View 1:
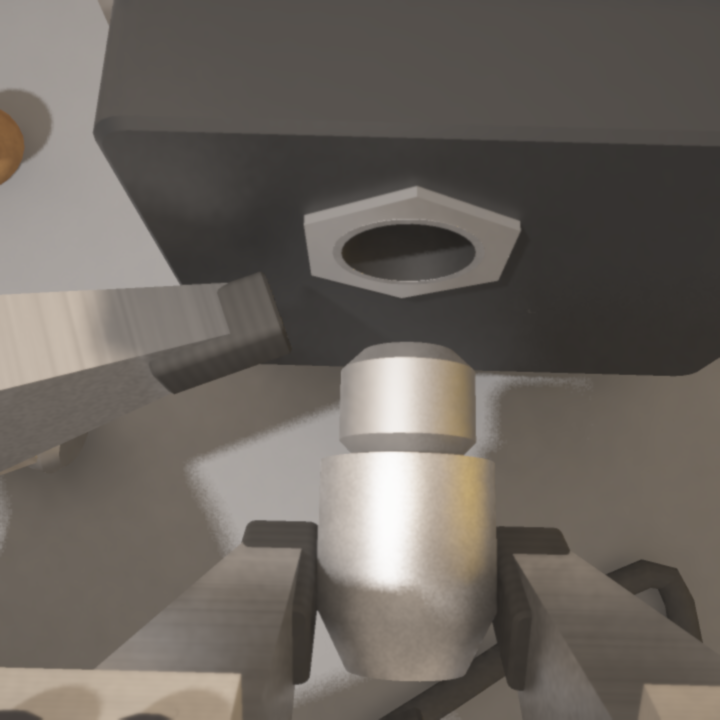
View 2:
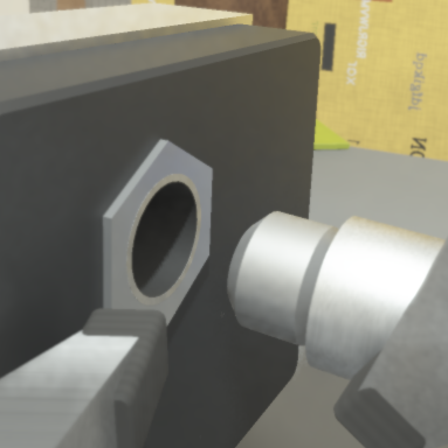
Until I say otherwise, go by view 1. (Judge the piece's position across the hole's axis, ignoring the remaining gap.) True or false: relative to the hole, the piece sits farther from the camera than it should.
True
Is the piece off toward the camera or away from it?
away
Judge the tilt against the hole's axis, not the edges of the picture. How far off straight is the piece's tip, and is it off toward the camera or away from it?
3°, toward the camera
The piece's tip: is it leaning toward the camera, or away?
toward
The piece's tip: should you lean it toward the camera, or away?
away
